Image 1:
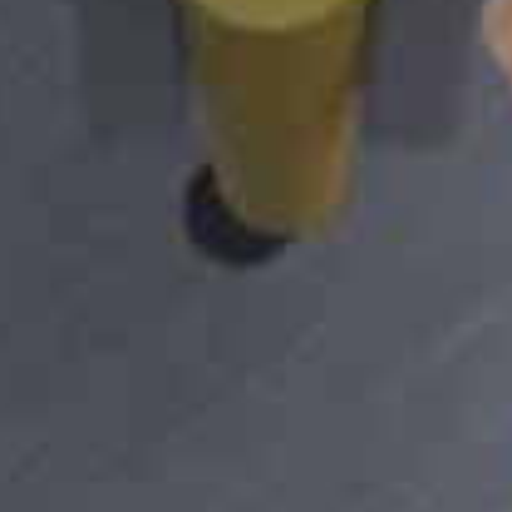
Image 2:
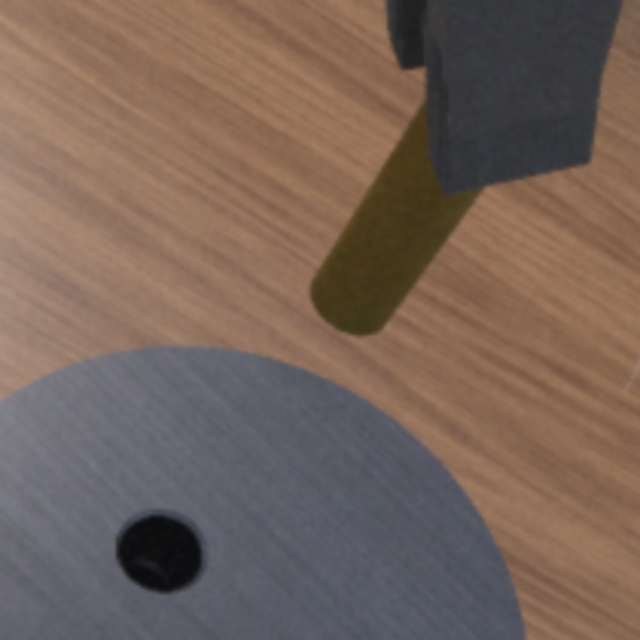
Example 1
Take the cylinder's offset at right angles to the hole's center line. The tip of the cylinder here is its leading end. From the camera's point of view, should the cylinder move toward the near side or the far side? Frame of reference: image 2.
Toward the near side.

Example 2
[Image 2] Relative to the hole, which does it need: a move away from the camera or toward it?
toward

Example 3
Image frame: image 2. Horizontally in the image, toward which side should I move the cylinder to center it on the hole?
The left.

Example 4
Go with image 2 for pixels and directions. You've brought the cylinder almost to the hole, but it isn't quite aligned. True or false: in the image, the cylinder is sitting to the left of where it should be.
False
